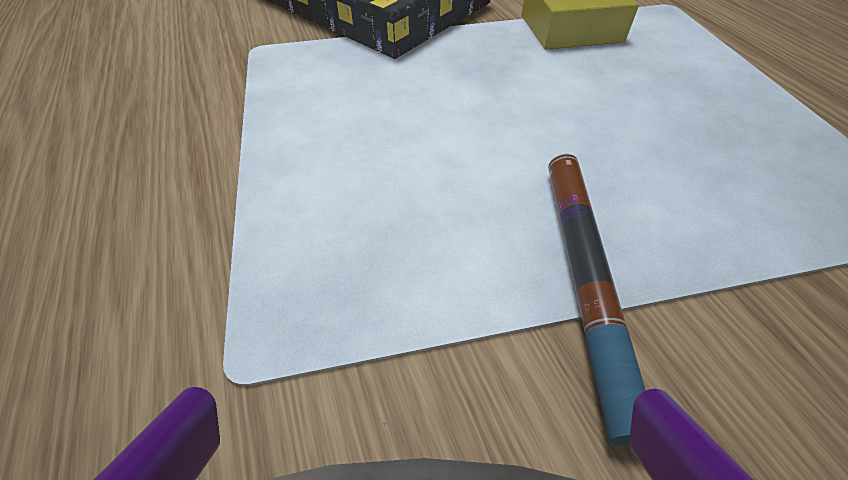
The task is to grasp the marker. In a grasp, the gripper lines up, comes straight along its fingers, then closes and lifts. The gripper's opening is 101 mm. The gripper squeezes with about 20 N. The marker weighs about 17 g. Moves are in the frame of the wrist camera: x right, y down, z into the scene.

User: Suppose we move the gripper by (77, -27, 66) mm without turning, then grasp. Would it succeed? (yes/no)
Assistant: no

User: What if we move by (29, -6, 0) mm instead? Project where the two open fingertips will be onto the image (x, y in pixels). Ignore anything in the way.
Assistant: (338, 392) and (744, 394)

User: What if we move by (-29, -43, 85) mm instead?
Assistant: (248, 242) and (472, 243)

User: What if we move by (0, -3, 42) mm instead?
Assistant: (279, 358) and (569, 359)

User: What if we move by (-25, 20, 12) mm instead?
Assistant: (153, 472) and (517, 473)

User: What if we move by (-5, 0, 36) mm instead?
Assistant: (258, 372) and (561, 373)
